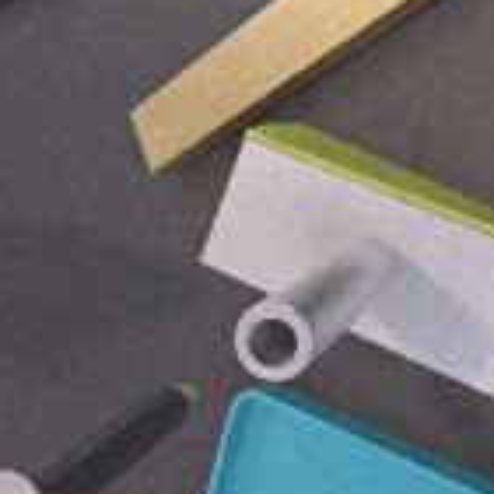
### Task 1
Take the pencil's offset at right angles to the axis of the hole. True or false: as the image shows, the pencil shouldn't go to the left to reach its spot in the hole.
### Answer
True

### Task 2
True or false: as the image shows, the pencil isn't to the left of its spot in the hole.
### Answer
False

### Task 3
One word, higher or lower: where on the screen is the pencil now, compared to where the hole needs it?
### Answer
lower

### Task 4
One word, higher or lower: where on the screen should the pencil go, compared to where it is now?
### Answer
higher
